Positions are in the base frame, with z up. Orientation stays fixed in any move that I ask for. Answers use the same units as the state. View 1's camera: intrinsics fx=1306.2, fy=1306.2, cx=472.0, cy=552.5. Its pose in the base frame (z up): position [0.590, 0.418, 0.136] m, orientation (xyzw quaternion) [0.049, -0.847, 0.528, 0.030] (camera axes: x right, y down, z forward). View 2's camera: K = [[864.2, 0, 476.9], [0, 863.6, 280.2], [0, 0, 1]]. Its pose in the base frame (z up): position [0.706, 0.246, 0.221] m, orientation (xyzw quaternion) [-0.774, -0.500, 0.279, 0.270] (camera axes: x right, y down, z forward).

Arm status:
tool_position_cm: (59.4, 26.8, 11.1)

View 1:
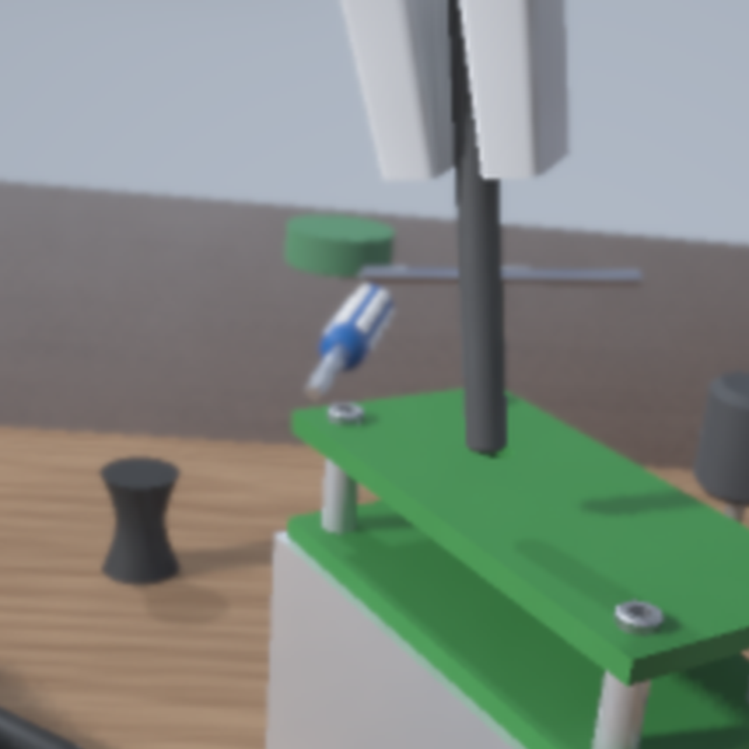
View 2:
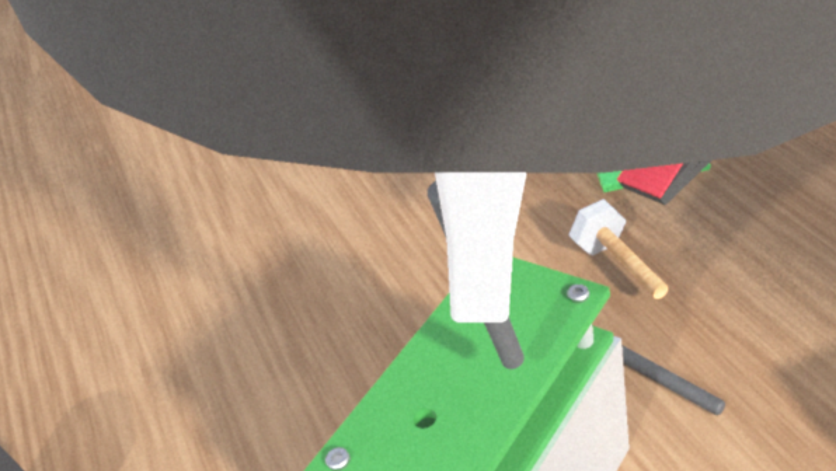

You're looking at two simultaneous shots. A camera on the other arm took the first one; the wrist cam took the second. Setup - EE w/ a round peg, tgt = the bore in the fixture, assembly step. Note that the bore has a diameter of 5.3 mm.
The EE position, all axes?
(59.4, 26.8, 11.1)
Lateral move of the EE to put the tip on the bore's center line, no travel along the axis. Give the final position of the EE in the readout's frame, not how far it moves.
(59.3, 24.6, 11.1)
